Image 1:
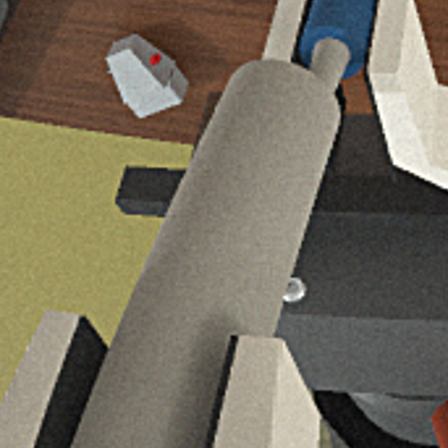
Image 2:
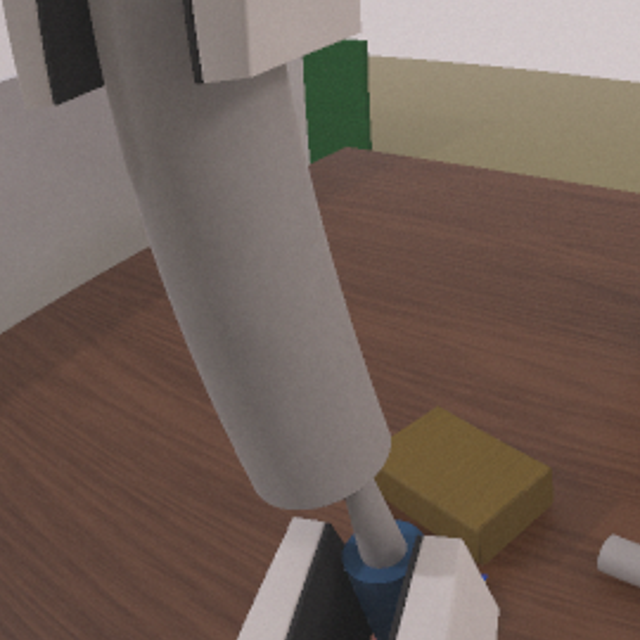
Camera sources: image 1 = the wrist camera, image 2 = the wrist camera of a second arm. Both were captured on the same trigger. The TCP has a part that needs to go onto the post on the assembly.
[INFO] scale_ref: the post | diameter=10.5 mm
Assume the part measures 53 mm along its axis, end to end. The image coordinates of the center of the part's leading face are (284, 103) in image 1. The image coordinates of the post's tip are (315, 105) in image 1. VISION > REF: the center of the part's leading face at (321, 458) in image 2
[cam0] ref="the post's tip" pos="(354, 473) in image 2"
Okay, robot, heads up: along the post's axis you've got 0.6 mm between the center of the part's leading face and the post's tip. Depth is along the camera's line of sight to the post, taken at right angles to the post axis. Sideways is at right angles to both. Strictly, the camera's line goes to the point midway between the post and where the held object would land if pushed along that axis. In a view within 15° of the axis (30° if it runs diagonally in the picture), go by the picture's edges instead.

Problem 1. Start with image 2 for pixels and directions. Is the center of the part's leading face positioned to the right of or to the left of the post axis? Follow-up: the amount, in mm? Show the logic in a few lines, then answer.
Leading end at (321, 458), post at (354, 473)
Gap along the axis ≈ 0.6 mm
Pushed straight on, it lands at (323, 463)
Its miss has a component of 26.0 px to the left
Scale that way ≈ 9.68 px/mm
Offset = 26.0 / 9.68 = 2.7 mm
Answer: Left, 2.7 mm

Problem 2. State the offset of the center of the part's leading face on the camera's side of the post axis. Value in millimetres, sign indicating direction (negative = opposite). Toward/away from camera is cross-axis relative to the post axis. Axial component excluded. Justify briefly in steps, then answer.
Image 2: leading end at (321, 458), post at (354, 473)
Image 1: leading end at (284, 103), post at (315, 105)
Let g be the gap along the axis, d the offset away from image 2's camera, and s the offset to the right in image 2
s ≈ -2.7 mm
In image 2 it looks 2.3 mm out along the axis: 0.79 g + 0.61 d + 0.01 s = 2.3
In image 1 it looks 1.0 mm out along the axis: 0.69 g - 0.36 d - 0.62 s = 1.0
Solving: g = 0.6 mm, d = 3.0 mm
Answer: -3.0

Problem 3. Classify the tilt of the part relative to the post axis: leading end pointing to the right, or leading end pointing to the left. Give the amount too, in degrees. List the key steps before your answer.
Leading end at (321, 458)
30 mm back along its center line: (218, 170)
If it were straight, that would be at (238, 165)
The difference has a component of 20.9 px to the left
At about 11.5 px/mm, that's 20.9 / 11.5 = 1.8 mm
Its rear end leans asin(1.8 / 30) = 3° that way, so its leading end points to the right
Answer: Right, 3°
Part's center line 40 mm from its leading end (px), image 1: (181, 375)
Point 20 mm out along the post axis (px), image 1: (281, 223)
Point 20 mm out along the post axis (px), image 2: (298, 288)
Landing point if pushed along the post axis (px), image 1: (285, 100)
